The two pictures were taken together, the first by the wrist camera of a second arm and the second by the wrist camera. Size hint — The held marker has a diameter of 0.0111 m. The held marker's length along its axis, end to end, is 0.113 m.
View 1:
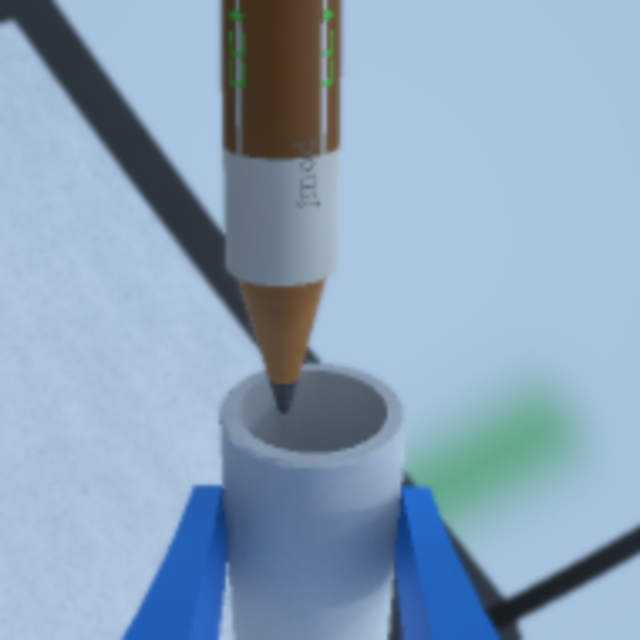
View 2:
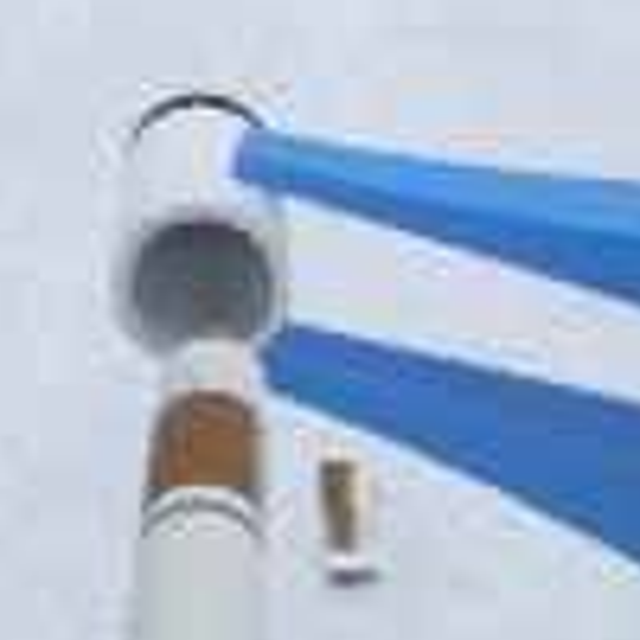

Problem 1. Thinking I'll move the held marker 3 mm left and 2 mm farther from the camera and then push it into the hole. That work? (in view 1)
Not yet. That move goes the wrong way. Swing the held marker's back end 2° closer to the camera, pivoting on its leading end. Shift the held marker 3 mm right and 2 mm farther from the camera. Then guide it straight in.
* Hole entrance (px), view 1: (312, 408)
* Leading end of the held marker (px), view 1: (283, 410)
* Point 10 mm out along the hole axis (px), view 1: (314, 329)
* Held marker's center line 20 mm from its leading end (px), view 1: (281, 235)
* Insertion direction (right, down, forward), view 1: [-0.02, 0.92, 0.38]
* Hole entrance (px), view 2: (202, 288)
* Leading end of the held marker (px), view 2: (216, 322)
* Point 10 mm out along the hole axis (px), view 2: (202, 323)
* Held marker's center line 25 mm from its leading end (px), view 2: (210, 421)
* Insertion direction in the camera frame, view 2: [0.00, -0.42, 0.91]
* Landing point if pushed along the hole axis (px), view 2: (216, 318)
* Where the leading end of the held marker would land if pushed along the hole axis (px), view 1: (284, 420)
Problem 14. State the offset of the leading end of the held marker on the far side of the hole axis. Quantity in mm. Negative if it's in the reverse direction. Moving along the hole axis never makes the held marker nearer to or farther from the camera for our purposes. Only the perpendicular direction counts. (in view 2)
+4
